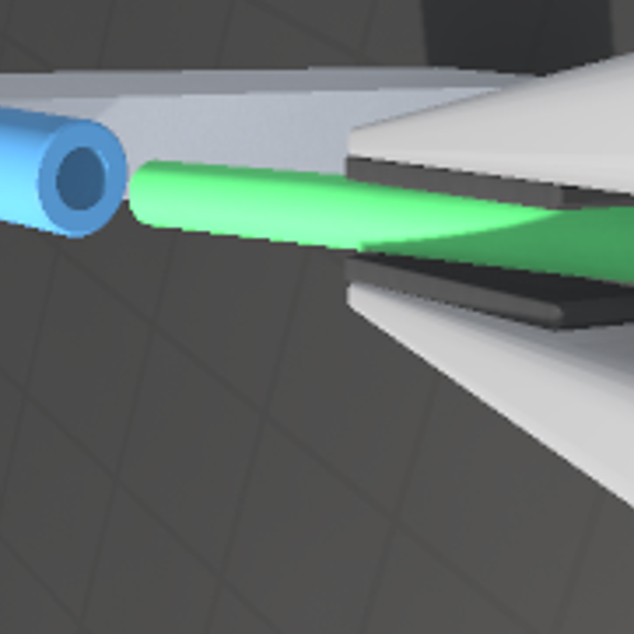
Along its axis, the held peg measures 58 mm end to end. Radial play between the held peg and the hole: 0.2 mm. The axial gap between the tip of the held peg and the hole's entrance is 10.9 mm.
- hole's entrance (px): [83, 178]
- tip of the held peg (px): [153, 192]
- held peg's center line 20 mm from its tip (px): [315, 208]
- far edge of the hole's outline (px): [108, 183]
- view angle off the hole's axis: 36 degrees
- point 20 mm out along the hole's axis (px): [219, 206]
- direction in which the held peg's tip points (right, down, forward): [-0.71, 0.00, 0.70]
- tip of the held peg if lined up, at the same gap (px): [154, 192]
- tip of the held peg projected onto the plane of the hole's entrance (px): [82, 178]
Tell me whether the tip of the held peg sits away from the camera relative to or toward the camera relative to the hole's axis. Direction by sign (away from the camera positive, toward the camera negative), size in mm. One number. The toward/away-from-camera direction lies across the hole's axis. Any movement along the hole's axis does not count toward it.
0
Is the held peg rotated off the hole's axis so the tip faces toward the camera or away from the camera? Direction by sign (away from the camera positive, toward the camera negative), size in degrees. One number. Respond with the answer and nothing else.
-2
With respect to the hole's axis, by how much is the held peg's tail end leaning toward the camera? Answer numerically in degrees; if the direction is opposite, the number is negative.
-2
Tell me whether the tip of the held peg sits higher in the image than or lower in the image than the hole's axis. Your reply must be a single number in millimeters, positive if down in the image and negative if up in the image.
0
